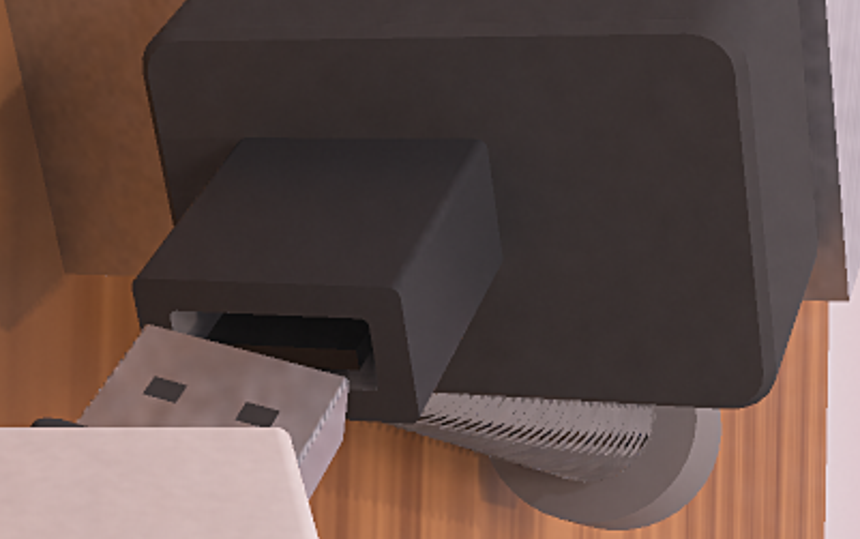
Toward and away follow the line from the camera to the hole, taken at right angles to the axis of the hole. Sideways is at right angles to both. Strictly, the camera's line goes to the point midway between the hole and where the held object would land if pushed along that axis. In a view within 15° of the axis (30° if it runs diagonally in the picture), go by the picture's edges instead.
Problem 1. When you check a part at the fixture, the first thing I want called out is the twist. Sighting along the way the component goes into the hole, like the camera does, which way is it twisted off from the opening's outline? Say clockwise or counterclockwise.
clockwise

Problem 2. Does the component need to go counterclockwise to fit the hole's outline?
Yes

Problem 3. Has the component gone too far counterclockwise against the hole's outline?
No

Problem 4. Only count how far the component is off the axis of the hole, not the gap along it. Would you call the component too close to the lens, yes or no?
Yes

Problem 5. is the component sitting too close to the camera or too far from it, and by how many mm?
too close to the camera, 2.3 mm
